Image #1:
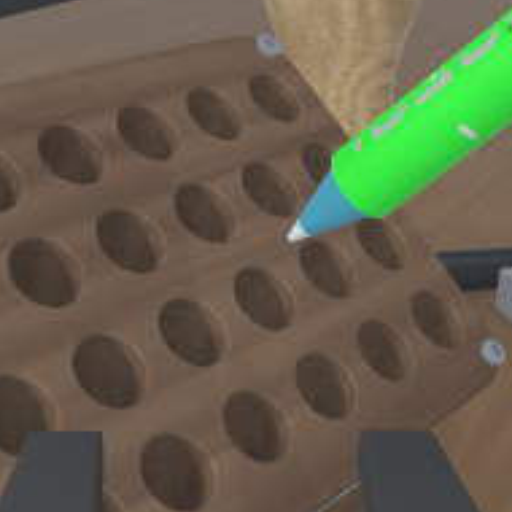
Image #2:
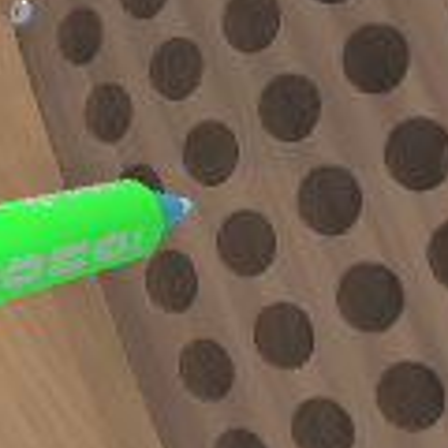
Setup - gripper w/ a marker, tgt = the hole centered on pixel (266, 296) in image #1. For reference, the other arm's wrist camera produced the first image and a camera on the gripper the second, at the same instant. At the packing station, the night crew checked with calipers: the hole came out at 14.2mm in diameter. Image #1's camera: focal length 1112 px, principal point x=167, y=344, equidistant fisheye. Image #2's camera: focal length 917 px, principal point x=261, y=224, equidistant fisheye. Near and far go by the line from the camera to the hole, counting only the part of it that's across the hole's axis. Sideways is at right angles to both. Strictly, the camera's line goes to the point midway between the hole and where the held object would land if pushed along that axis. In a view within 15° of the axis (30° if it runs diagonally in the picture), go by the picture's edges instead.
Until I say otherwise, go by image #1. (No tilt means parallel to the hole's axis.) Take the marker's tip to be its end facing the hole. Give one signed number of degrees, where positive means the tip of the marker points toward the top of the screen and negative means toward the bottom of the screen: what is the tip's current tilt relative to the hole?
6

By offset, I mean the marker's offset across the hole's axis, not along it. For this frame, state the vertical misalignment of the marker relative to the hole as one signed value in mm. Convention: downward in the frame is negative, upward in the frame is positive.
+5 mm

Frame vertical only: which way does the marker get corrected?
Toward the bottom

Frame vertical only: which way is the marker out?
Toward the top

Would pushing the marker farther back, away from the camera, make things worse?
No

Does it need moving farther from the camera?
Yes.

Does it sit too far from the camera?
No.

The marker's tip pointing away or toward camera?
toward
